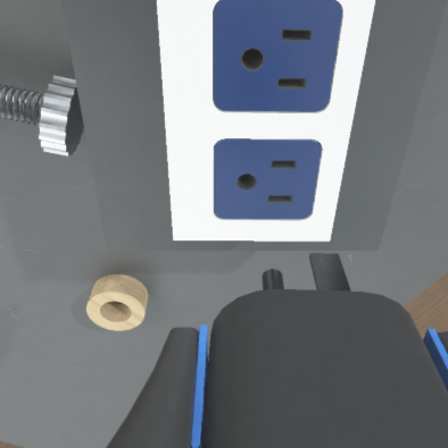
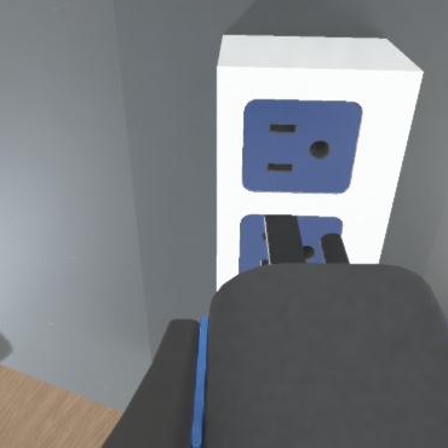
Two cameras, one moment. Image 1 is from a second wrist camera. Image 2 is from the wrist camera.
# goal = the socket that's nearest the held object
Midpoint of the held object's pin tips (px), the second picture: (302, 239)
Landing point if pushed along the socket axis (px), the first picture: (277, 182)
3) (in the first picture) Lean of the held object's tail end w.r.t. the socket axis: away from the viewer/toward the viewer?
Toward
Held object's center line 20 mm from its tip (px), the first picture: (310, 348)
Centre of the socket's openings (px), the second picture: (299, 149)
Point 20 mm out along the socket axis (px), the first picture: (272, 222)
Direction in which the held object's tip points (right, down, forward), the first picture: [0.03, -0.46, 0.89]
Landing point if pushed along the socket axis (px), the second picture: (286, 149)
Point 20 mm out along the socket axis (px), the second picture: (308, 187)
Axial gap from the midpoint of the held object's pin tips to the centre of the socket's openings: 4.02 cm
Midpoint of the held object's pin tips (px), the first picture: (297, 276)
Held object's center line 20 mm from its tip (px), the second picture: (319, 322)
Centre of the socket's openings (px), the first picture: (265, 182)
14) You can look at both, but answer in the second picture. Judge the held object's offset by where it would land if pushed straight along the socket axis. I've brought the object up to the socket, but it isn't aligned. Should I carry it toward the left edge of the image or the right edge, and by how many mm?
The right edge, 3.6 mm
